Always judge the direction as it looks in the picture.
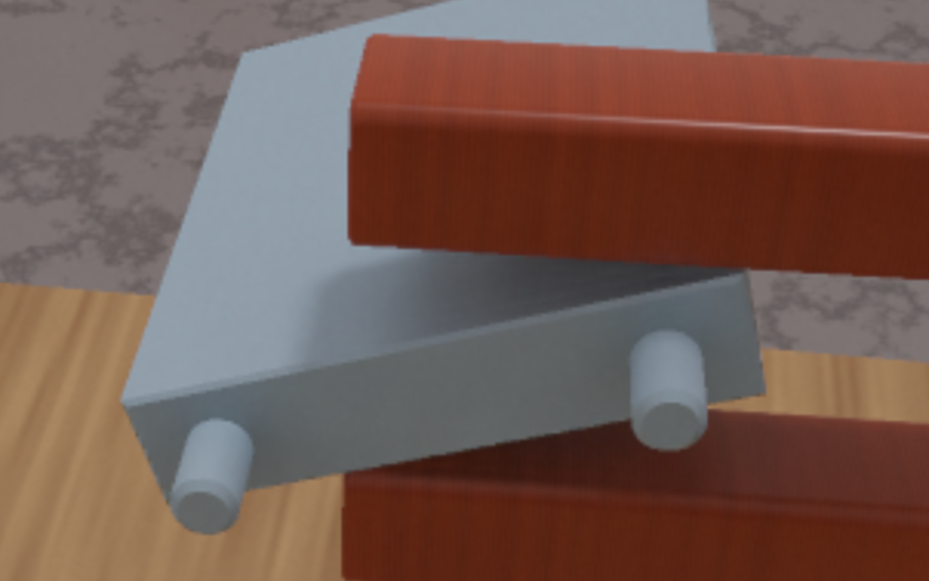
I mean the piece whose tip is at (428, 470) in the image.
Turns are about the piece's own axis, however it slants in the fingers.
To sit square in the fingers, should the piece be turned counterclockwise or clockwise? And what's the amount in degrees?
Clockwise, 18 degrees

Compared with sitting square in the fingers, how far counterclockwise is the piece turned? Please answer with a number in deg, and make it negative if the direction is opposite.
+18
